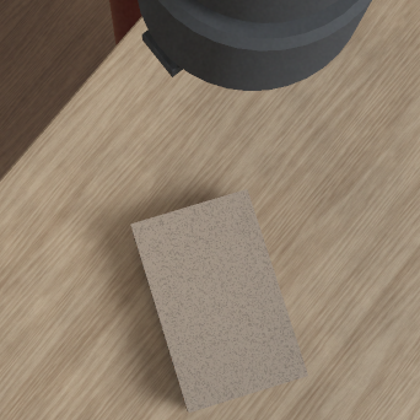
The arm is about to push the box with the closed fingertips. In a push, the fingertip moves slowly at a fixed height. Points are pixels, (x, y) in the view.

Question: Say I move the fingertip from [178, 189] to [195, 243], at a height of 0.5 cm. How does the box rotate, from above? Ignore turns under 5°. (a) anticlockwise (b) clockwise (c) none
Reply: c
